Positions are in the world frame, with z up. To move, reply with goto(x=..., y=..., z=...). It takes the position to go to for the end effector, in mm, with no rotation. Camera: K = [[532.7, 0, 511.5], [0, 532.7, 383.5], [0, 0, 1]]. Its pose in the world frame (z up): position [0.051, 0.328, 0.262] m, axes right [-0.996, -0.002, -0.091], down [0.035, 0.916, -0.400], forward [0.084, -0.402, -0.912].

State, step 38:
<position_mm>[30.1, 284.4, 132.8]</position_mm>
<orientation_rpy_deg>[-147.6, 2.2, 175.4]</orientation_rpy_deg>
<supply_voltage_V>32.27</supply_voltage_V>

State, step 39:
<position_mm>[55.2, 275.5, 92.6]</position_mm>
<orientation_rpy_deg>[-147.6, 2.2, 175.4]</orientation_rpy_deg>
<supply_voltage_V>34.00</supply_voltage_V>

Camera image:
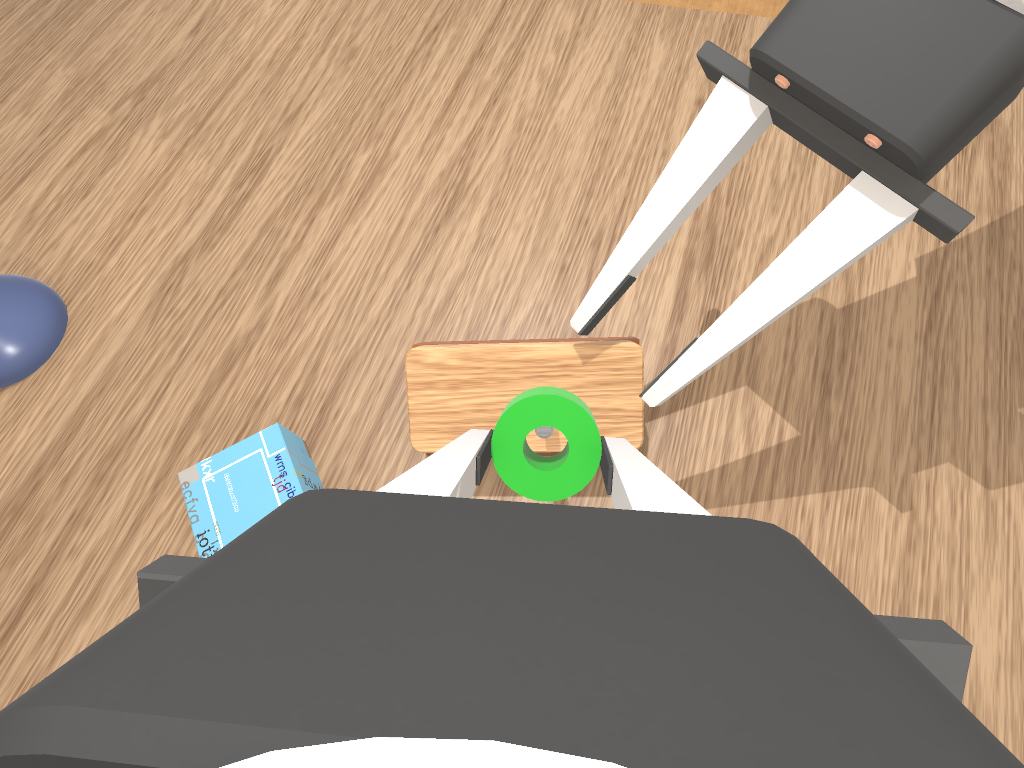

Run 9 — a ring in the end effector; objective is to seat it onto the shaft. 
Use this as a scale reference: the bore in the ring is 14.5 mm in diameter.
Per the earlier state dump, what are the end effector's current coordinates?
[55.2, 275.5, 92.6]
